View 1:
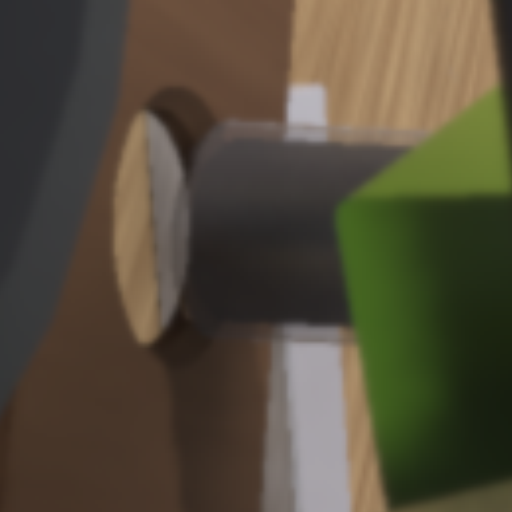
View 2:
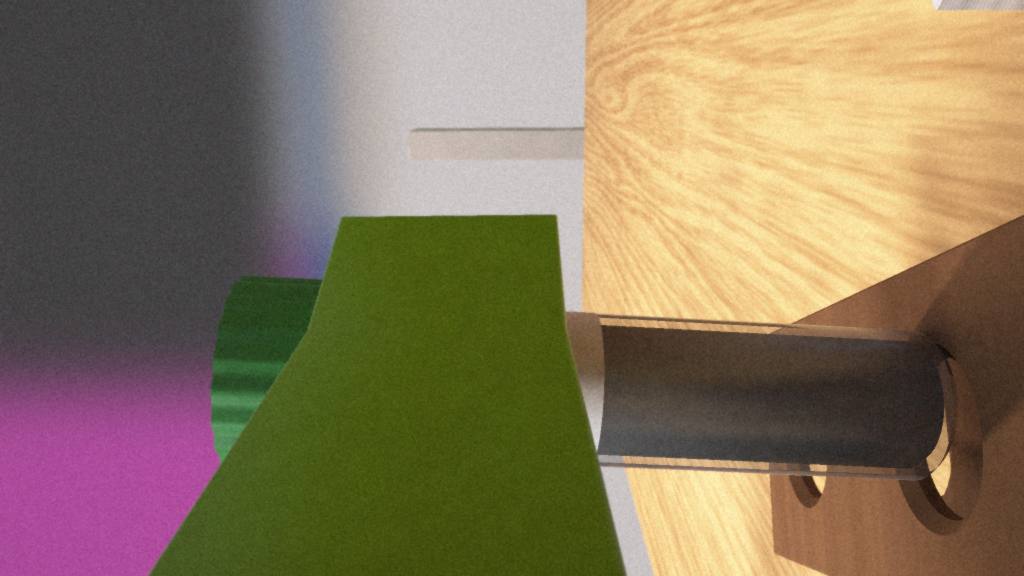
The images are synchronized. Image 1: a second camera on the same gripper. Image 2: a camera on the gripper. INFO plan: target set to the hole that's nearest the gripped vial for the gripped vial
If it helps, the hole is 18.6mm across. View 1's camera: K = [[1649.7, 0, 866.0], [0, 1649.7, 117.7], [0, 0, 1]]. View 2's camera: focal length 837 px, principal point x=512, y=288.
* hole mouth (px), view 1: x=181, y=226
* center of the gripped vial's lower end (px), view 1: x=211, y=228
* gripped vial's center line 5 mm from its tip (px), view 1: x=274, y=231
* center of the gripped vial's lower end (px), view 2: x=918, y=404
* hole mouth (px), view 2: x=930, y=436
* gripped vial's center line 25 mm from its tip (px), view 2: x=707, y=394
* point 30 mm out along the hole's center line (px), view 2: x=669, y=437
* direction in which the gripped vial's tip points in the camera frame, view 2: [1.00, 0.06, 0.05]
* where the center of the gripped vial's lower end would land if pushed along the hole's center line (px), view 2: x=925, y=404
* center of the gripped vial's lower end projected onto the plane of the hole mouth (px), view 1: x=201, y=228
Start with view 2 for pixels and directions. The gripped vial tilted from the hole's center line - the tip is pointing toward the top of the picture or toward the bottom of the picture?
down
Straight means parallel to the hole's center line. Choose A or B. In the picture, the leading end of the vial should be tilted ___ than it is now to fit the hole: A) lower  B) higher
B
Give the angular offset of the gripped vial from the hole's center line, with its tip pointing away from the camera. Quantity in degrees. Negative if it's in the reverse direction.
4.2
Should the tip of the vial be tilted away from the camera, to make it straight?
No
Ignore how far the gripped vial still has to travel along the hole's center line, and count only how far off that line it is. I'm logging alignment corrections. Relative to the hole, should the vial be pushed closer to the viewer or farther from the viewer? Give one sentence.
It should be pushed closer to the viewer.
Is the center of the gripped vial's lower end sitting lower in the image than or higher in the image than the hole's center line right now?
higher
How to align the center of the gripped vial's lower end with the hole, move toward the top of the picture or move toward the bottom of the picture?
down
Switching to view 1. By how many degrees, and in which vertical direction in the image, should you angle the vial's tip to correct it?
4.7° down
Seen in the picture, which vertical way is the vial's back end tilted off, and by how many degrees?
Down, 4.7°
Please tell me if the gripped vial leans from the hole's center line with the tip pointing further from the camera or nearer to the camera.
nearer
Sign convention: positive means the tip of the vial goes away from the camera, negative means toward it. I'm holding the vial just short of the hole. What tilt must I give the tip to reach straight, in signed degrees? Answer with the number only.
1.7
